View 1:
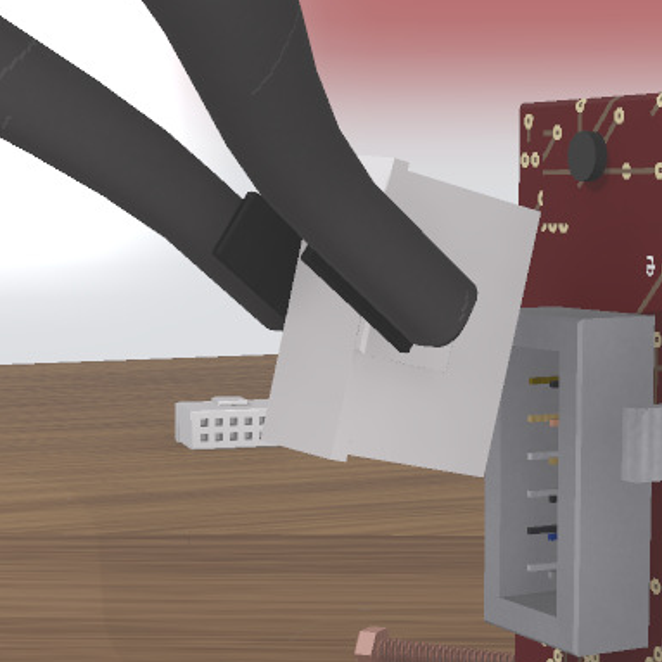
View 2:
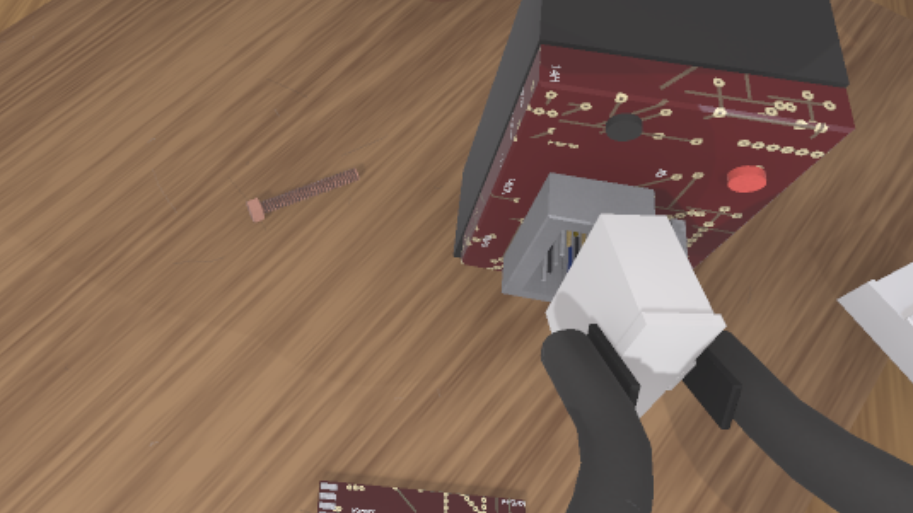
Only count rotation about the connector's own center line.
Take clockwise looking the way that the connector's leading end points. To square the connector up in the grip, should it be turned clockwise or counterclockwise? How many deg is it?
3.3 degrees counterclockwise
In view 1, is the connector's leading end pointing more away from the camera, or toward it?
away
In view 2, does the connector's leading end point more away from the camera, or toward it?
away
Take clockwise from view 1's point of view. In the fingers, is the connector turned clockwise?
yes
